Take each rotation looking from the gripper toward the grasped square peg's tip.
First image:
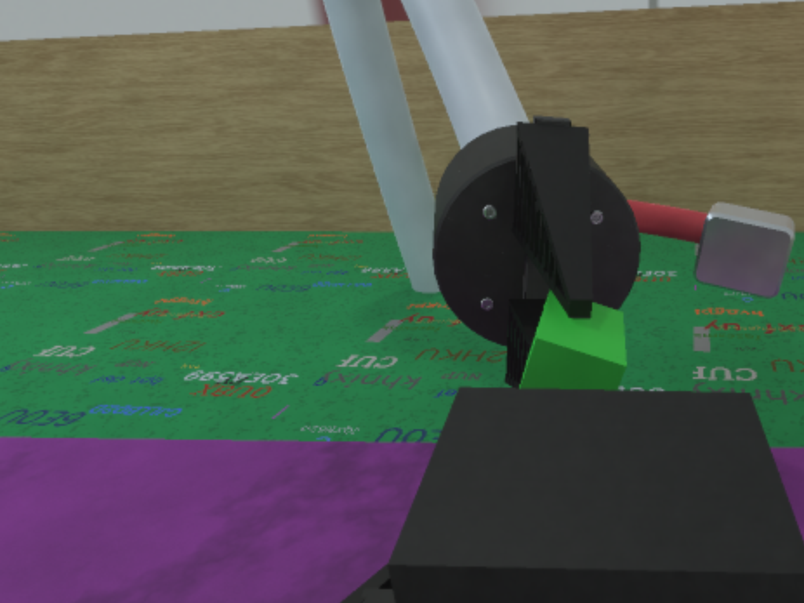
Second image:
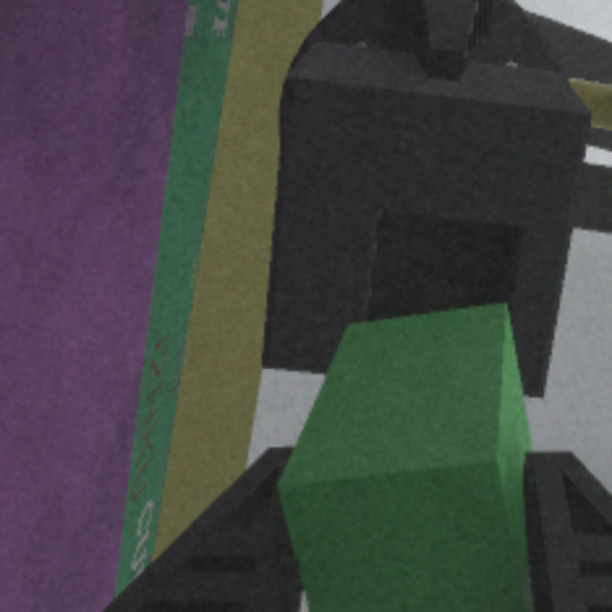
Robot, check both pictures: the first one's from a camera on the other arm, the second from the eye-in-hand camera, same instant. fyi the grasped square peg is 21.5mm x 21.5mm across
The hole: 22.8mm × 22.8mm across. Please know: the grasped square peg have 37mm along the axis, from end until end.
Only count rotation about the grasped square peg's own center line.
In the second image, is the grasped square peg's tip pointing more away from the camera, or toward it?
Away
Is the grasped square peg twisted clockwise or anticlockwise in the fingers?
Anticlockwise
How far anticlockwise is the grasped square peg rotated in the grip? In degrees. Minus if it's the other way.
12
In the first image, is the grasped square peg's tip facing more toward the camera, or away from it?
Toward
